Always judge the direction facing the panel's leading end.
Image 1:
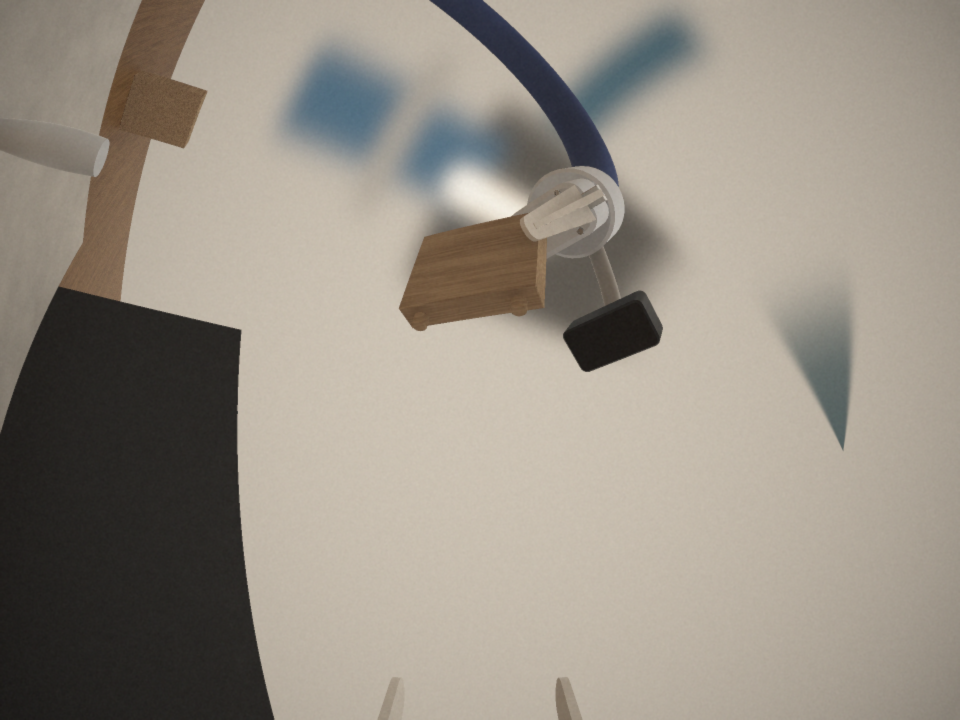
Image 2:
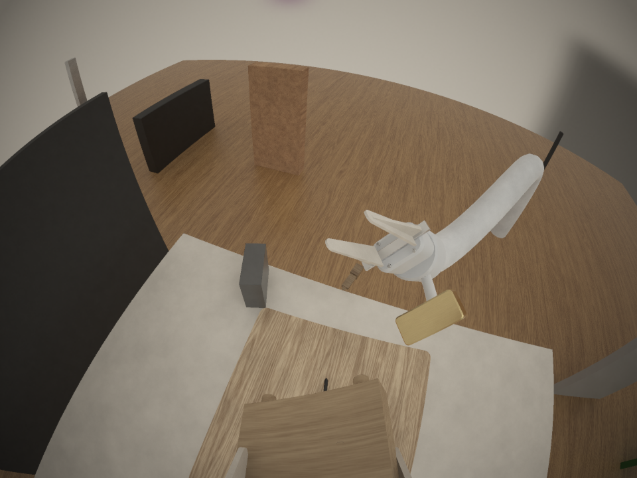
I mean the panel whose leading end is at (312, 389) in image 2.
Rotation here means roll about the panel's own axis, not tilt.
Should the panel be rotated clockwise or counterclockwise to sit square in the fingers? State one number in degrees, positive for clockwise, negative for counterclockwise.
-24
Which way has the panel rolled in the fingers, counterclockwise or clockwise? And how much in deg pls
24° clockwise
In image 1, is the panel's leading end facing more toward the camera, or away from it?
Toward
